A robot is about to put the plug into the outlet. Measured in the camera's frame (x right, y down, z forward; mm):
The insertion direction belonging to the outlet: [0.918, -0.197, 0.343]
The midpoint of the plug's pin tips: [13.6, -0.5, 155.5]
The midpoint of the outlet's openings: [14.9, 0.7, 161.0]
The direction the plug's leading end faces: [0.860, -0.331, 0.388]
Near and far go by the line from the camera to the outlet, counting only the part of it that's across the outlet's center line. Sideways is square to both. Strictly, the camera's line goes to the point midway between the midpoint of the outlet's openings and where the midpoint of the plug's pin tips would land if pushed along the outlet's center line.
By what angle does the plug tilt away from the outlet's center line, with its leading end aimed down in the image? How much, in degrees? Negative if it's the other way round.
-8

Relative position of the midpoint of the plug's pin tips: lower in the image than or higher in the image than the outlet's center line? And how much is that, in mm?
1.3 mm higher

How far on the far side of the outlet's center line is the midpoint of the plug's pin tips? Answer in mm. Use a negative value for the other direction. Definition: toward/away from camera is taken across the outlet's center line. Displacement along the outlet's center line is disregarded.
-4.9

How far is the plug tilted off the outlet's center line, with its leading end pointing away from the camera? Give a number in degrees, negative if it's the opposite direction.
3
